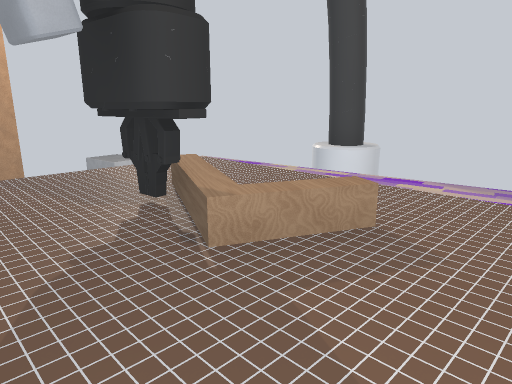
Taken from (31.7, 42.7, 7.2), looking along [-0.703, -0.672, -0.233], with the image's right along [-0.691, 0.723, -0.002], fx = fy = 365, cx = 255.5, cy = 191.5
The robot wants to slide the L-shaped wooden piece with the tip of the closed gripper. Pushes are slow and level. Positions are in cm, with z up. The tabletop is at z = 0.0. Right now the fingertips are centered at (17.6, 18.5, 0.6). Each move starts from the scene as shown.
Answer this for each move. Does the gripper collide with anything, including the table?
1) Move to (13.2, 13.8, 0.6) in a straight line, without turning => Yes.
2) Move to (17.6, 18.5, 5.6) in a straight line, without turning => No.
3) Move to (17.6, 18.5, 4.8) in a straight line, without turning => No.
